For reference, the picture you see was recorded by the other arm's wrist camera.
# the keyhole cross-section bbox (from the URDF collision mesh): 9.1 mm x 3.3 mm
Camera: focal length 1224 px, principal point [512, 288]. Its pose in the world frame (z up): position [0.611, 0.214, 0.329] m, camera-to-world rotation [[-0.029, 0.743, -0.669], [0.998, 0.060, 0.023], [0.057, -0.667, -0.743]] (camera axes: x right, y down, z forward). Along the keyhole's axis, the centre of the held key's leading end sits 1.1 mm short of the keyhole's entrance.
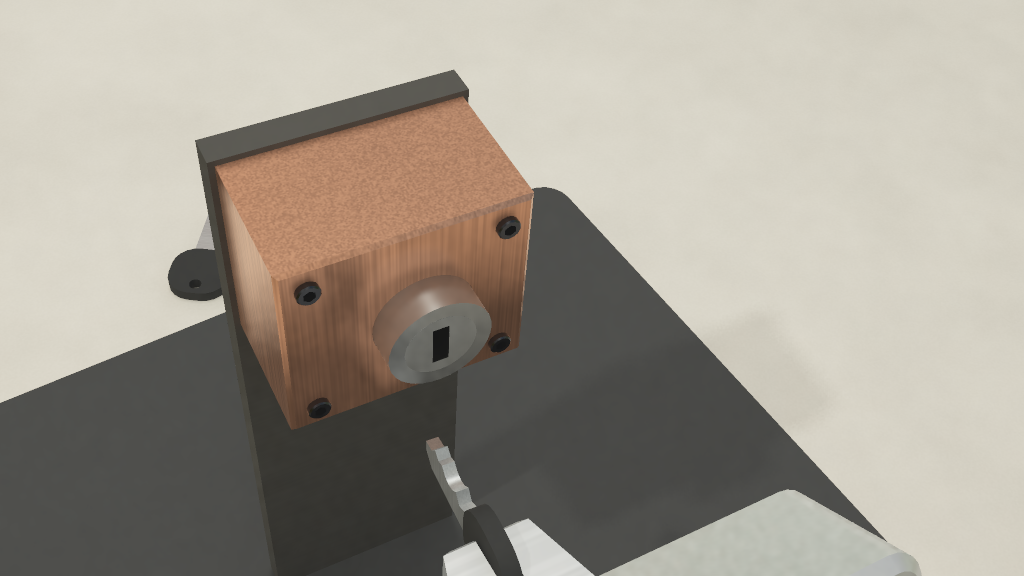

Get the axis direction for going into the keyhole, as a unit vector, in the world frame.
[-0.87, -0.49, 0.00]
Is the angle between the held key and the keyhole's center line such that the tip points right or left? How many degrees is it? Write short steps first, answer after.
Tip at [432, 442]
30 mm back along its center line: [494, 564]
If it were straight, that would be at [500, 564]
The difference has a component of 5.2 px left
At about 5.47 px/mm, that's 5.2 / 5.47 = 1.0 mm
Its rear end leans asin(1.0 / 30) = 2° that way, so its tip points right
So: 2° right
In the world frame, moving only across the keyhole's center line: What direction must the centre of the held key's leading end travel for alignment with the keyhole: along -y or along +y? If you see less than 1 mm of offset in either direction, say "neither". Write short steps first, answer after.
Move right ≈ 10.8 mm, along [-0.46, 0.83, 0.31]
Move to the far side ≈ -26.6 mm, along [-0.15, 0.27, -0.95]
y: 10.8 × 0.83 + -26.6 × 0.27 = 1.8 mm
So: +y
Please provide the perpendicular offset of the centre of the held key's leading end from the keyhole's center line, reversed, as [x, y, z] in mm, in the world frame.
[-1.0, 1.8, 28.6]
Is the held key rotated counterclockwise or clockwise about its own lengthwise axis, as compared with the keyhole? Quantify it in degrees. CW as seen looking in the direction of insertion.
0°
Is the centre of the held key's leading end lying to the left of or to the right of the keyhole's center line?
Left
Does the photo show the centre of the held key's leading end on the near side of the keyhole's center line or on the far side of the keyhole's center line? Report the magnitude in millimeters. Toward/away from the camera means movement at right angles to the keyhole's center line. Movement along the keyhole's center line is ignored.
26.6 mm to the far side
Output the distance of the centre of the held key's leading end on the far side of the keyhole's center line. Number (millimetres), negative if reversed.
26.6
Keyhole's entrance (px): [440, 344]
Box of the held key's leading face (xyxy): [425, 436, 438, 448]
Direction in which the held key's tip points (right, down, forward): [-0.42, -0.67, 0.61]
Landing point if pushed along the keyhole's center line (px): [429, 438]
